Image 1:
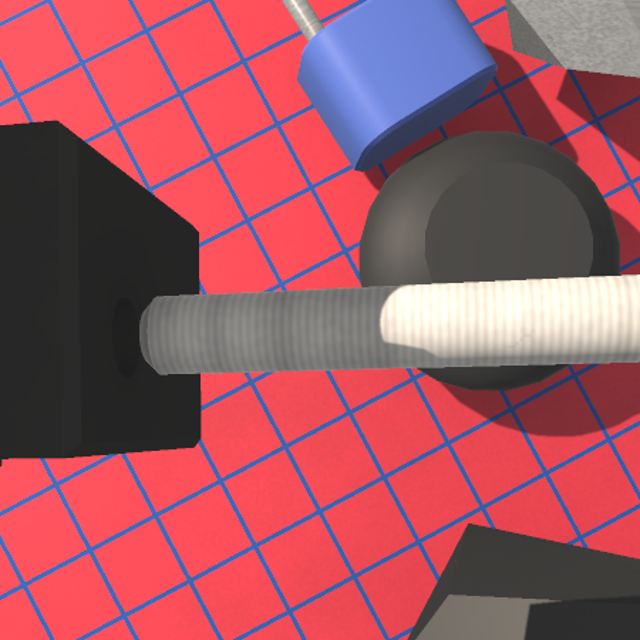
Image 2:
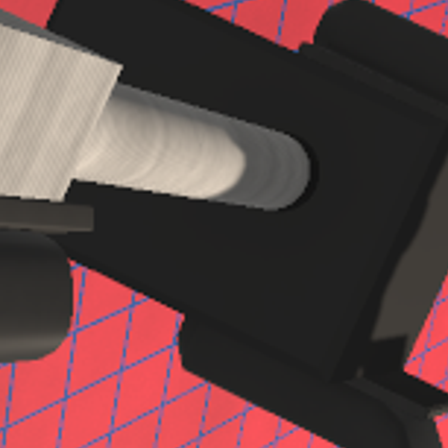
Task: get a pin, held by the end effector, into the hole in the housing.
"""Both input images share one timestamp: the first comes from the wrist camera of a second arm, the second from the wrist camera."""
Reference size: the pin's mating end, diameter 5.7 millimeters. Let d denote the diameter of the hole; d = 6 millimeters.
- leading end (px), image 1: (147, 336)
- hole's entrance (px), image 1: (126, 337)
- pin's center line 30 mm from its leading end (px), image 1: (581, 320)
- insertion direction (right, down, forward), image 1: [-0.98, 0.01, 0.22]
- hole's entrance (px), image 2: (280, 171)
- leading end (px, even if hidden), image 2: (275, 171)
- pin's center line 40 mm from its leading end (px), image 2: (67, 123)
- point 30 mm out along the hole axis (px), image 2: (142, 140)
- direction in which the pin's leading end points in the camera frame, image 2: [0.11, 0.00, 0.99]
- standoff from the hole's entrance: 1.7 mm
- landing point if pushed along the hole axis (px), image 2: (281, 172)
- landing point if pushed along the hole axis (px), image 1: (126, 336)
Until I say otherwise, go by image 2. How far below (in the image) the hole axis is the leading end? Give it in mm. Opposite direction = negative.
0.1
